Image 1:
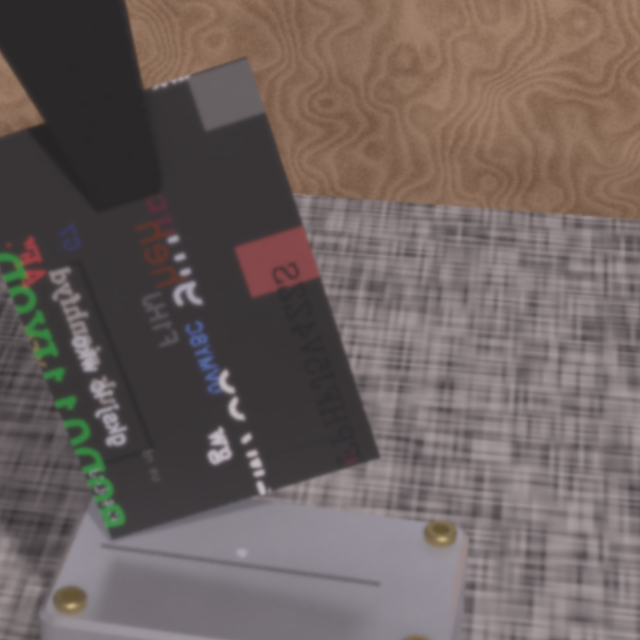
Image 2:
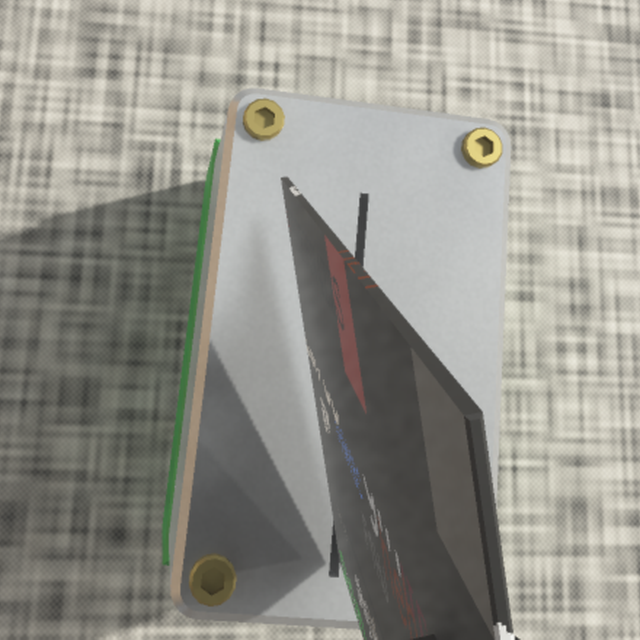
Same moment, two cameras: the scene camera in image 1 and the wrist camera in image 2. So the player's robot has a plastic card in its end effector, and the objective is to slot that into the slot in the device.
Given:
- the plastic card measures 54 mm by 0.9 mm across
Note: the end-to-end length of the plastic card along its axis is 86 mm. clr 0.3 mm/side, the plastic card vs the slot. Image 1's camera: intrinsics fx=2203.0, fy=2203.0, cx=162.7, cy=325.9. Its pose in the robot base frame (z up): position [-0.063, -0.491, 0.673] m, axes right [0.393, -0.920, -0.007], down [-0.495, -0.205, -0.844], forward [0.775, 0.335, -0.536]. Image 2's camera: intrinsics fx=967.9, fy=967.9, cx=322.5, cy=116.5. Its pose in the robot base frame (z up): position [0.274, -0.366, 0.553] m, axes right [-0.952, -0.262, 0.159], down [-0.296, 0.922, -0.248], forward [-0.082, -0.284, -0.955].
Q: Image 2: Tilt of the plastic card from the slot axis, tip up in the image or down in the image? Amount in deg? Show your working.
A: Tip at (313, 372)
50 mm back along its center line: (391, 565)
If it were straight, that would be at (401, 374)
The difference has a component of 193.4 px down in the image
At about 12.45 px/mm, that's 193.4 / 12.45 = 15.5 mm
Its rear end leans asin(15.5 / 50) = 18° that way, so its tip points up in the image
Answer: 18 degrees up
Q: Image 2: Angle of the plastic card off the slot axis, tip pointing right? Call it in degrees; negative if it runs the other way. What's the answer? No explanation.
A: 1
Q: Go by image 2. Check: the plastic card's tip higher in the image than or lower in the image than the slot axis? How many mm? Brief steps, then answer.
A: Tip at (313, 372), slot at (349, 375)
Gap along the axis ≈ 10.6 mm
Pushed straight in, it lands at (302, 372)
Its miss has a component of 3.6 px up in the image
Scale that way ≈ 7.07 px/mm
Offset = 3.6 / 7.07 = 0.5 mm
Answer: 0.5 mm higher
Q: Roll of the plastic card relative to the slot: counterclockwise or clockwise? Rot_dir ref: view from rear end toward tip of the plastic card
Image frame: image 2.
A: counterclockwise
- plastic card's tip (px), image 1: (245, 498)
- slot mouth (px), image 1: (238, 564)
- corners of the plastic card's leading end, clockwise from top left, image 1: (118, 535), (373, 458), (374, 460), (118, 538)
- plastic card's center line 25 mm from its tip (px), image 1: (205, 392)
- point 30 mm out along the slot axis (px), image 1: (240, 436)
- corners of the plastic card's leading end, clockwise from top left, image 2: (282, 187), (288, 186), (344, 550), (338, 552)
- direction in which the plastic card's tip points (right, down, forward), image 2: [-0.14, -0.06, 0.99]
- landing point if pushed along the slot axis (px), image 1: (244, 542)
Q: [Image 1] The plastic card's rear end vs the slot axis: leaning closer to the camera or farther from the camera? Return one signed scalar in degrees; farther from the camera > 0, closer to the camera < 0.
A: 2
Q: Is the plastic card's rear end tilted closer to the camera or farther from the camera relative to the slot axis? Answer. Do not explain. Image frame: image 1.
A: farther
